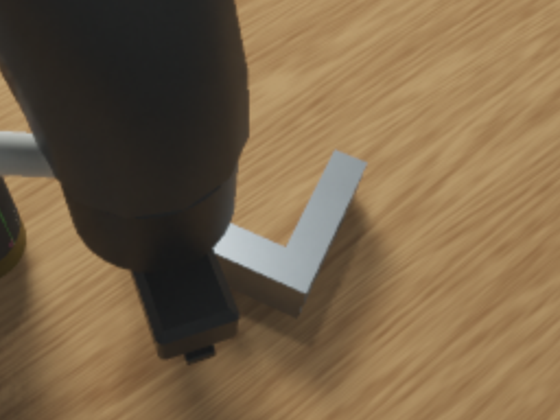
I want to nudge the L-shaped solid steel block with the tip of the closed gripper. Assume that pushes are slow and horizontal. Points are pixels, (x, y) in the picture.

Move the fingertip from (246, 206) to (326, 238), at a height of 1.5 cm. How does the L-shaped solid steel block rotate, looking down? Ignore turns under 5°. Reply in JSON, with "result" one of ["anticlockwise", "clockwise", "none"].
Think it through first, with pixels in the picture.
In the picture, it goes mostly right.
The center of mass is at (279, 241).
The push's line passes above the center of mass.
Pushing right, above the center of mass, turns it clockwise.
Answer: {"result": "clockwise"}
